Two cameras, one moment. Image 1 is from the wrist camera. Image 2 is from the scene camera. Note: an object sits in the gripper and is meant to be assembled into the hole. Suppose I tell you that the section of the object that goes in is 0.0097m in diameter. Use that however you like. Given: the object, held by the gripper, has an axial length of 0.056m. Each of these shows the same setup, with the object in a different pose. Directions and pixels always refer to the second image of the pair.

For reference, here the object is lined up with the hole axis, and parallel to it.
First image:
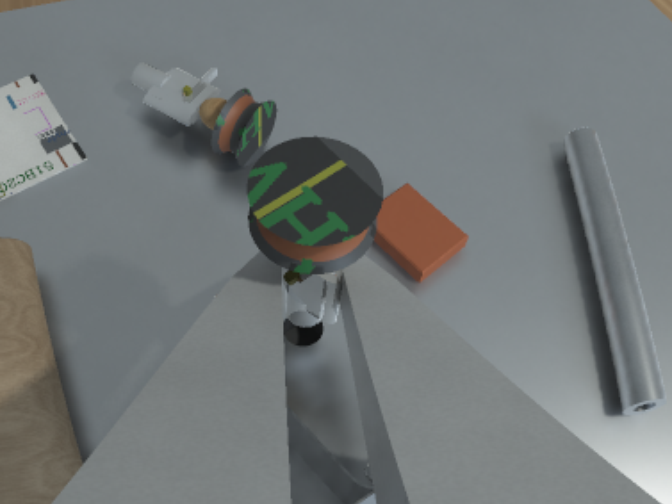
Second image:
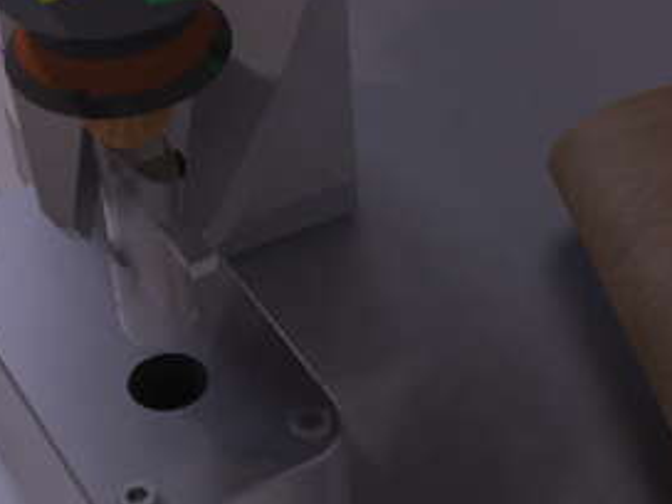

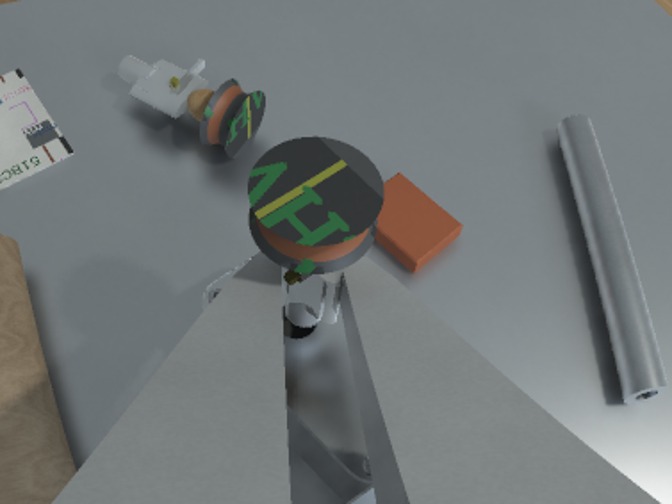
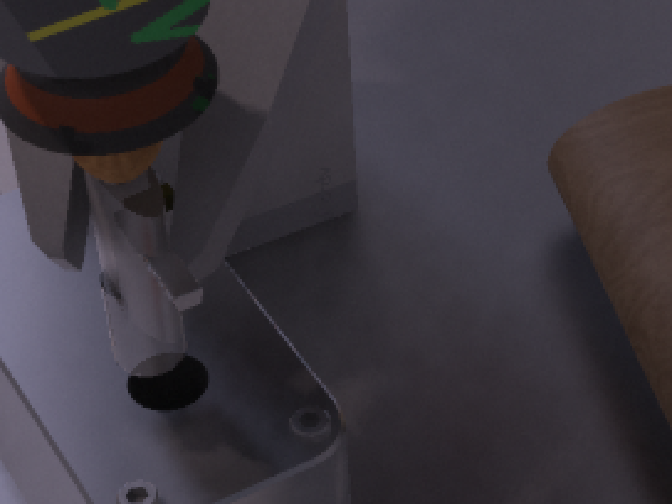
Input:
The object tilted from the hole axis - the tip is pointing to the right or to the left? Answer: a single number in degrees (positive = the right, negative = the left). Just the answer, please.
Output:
0

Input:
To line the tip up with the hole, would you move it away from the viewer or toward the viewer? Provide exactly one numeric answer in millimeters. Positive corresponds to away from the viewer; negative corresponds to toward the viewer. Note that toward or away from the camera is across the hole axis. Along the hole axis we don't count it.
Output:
-1

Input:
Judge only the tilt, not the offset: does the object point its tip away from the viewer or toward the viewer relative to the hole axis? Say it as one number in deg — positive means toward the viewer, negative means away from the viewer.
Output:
0

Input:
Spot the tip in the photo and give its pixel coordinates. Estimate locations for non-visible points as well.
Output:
(150, 351)

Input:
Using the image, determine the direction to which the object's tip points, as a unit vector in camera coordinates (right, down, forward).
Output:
[0.08, 0.69, 0.72]

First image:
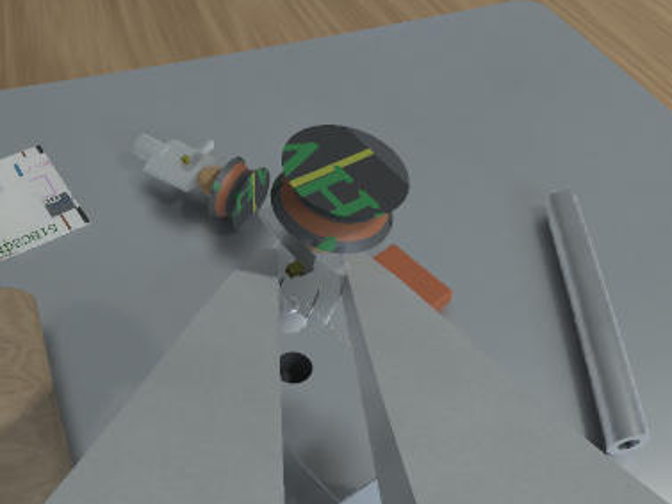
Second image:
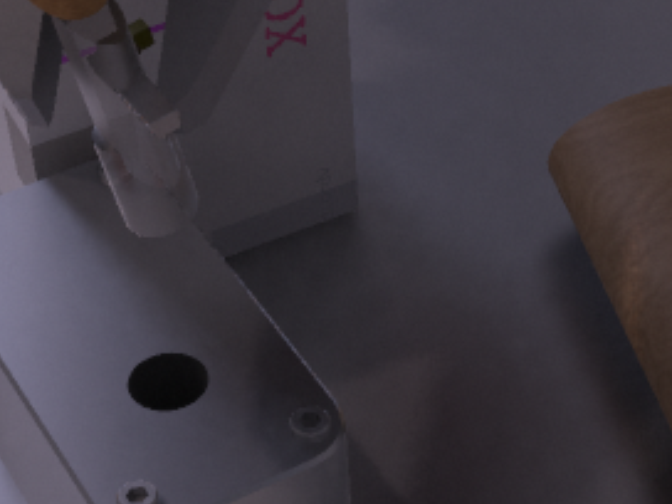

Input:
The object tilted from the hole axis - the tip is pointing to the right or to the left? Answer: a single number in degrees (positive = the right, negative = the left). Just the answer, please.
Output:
11

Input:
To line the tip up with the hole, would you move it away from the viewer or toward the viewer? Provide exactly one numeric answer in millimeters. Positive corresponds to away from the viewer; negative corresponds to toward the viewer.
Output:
-1

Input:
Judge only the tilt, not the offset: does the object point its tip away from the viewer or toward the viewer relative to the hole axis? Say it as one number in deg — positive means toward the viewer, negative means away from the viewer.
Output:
4

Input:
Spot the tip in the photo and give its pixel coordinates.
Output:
(163, 212)

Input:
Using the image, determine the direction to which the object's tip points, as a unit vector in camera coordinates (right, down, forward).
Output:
[0.26, 0.70, 0.67]

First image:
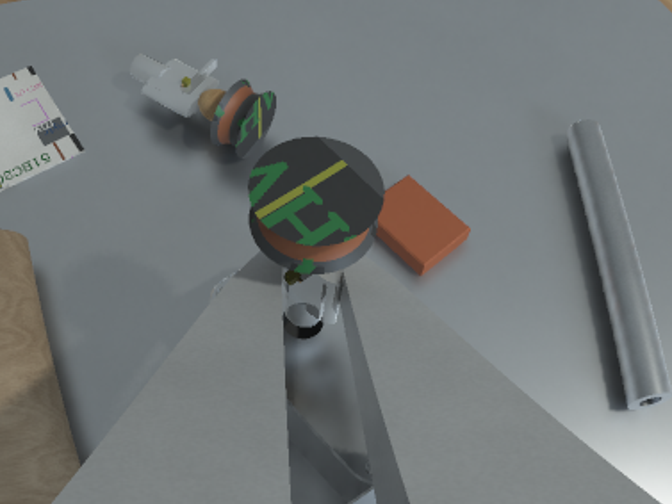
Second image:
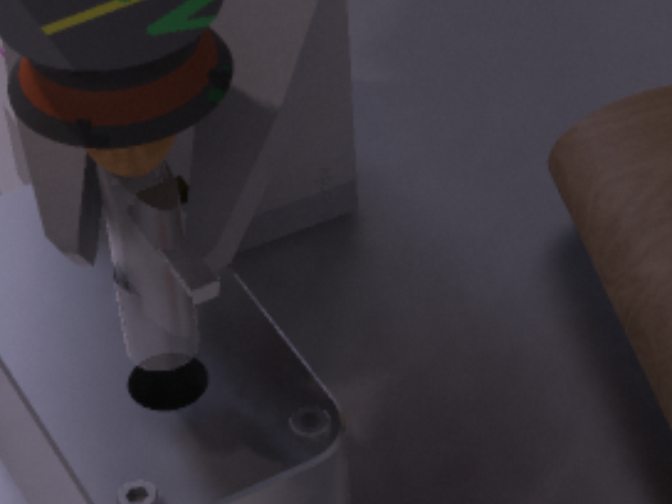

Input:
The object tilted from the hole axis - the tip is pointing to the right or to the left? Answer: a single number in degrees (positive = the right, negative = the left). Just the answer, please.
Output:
0

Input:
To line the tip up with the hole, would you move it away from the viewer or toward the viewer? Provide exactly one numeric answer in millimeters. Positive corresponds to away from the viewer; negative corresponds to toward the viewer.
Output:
0

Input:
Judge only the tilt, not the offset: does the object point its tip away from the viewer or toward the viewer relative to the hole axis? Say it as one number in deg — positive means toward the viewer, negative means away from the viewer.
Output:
0

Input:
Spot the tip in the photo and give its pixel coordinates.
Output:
(163, 346)

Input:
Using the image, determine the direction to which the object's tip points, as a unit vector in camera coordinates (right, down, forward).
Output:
[0.08, 0.69, 0.72]

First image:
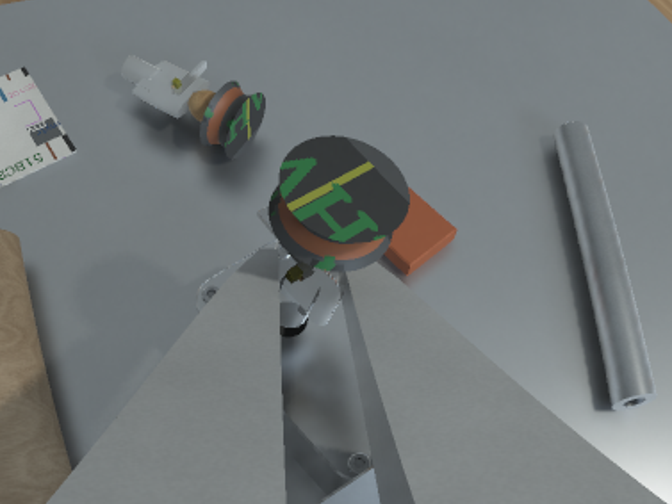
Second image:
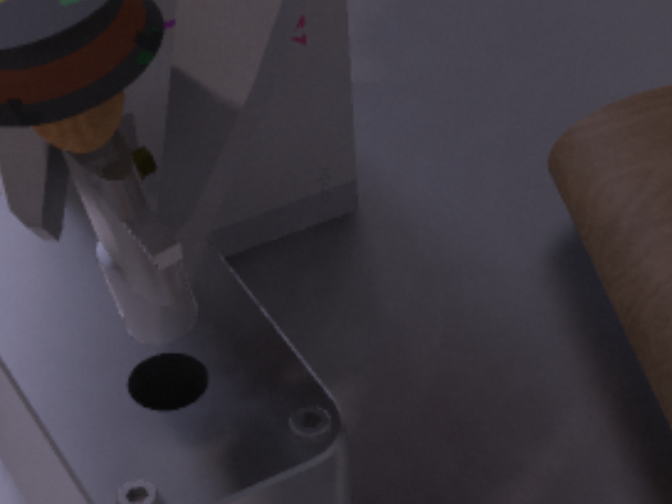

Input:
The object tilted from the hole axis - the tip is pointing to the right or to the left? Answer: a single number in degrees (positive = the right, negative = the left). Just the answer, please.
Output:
10

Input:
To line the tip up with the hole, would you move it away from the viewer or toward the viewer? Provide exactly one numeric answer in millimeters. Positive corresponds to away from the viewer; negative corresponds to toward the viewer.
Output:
-2

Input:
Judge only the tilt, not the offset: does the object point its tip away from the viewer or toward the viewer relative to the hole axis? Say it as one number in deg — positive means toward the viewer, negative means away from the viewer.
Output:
2

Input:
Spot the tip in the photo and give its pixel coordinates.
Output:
(163, 320)

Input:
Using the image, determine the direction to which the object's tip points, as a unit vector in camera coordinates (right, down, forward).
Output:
[0.25, 0.68, 0.69]

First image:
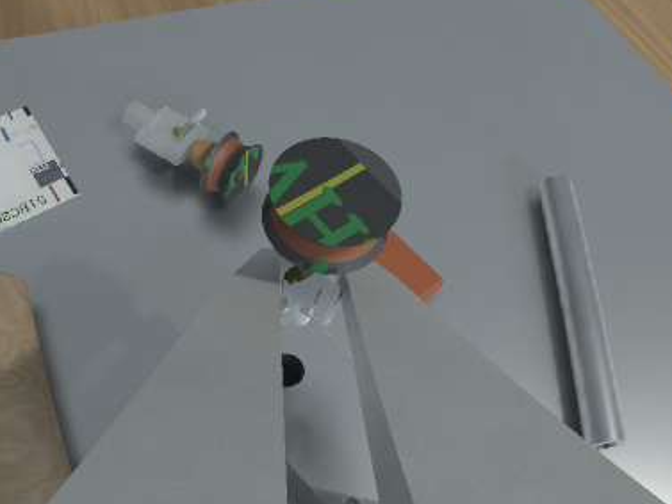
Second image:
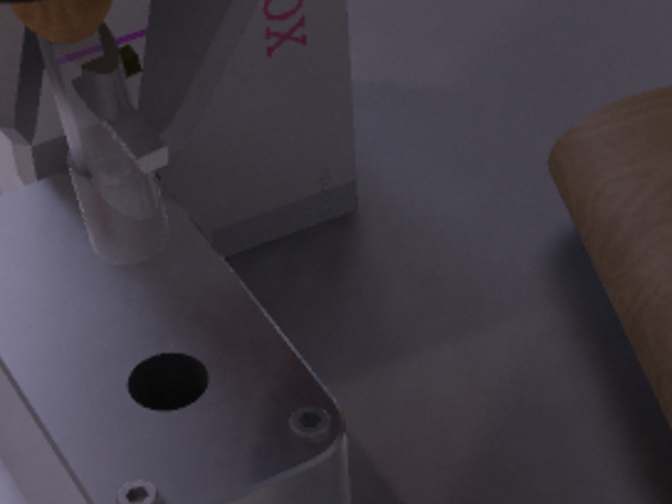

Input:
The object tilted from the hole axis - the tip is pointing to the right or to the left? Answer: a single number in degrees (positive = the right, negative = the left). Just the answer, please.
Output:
5

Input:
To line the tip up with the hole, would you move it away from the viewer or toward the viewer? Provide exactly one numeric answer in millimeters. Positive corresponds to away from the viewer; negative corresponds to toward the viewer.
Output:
5

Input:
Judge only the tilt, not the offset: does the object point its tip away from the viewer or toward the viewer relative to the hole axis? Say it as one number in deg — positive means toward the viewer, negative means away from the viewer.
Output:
2

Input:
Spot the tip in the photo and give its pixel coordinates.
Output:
(131, 239)

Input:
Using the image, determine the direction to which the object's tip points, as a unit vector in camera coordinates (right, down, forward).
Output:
[0.17, 0.70, 0.70]
